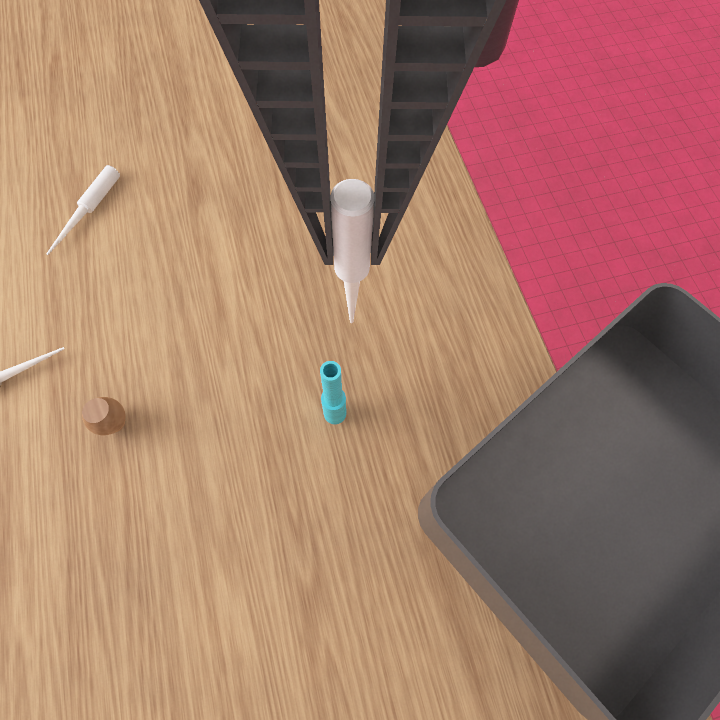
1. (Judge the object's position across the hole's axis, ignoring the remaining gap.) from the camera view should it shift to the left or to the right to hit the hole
to the left
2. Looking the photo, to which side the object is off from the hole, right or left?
Right
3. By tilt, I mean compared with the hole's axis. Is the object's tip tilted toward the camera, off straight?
No.
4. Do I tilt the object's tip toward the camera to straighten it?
Yes.
